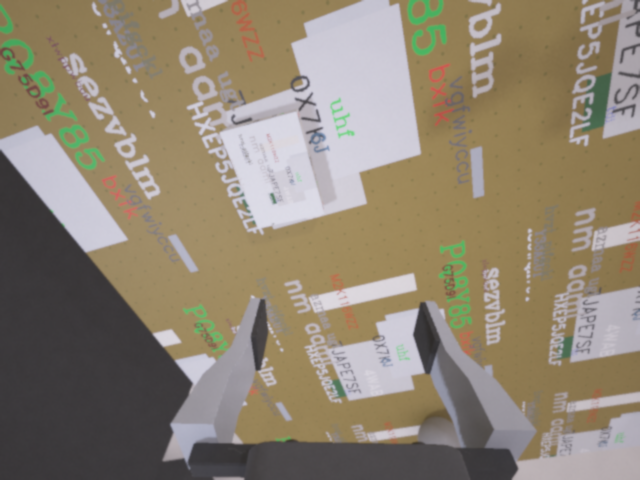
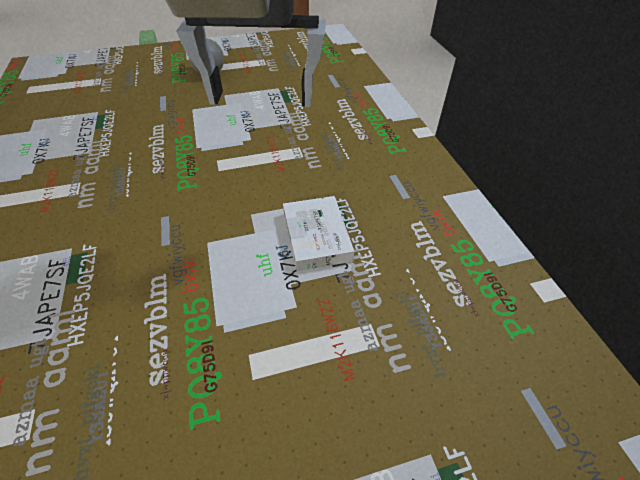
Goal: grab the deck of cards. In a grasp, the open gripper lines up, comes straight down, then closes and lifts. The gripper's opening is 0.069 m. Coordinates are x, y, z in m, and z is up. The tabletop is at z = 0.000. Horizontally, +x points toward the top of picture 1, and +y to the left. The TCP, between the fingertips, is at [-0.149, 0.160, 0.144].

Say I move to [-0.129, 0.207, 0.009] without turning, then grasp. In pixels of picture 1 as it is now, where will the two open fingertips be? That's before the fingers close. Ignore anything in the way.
[233, 176] and [319, 178]

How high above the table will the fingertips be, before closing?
0.009 m

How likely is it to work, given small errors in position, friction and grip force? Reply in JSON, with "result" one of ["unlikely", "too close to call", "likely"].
{"result": "too close to call"}
